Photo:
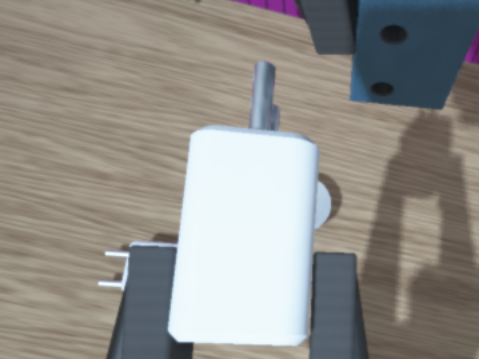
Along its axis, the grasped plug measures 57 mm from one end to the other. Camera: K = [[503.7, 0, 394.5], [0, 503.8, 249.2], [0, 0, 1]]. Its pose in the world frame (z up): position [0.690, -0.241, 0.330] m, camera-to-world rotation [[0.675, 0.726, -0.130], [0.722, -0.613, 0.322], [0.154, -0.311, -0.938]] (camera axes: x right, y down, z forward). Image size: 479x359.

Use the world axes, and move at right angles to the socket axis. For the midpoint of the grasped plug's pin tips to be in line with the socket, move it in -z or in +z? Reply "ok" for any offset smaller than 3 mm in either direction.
+z

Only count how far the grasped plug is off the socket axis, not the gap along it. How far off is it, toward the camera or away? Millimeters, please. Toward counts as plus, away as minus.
-10 mm

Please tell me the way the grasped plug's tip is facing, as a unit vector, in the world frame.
[-0.71, 0.69, 0.13]

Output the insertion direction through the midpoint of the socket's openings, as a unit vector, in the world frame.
[-0.72, 0.69, 0.05]

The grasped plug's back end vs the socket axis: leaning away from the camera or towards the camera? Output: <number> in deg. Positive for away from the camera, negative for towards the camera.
5.1

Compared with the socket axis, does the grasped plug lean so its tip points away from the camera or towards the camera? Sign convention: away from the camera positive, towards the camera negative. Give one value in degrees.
-5.1

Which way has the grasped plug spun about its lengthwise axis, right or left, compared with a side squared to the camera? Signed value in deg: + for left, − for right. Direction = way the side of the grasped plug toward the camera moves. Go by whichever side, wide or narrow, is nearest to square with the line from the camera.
6.4

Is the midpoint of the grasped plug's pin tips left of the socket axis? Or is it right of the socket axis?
left

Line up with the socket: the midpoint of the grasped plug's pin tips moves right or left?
right
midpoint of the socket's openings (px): (387, 64)
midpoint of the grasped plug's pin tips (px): (268, 87)
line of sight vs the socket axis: 53.9 degrees
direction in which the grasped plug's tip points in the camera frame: [0.03, -0.98, 0.19]
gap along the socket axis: 3 mm
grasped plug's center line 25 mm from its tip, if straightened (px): (258, 190)
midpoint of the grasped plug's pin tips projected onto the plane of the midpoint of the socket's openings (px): (269, 76)
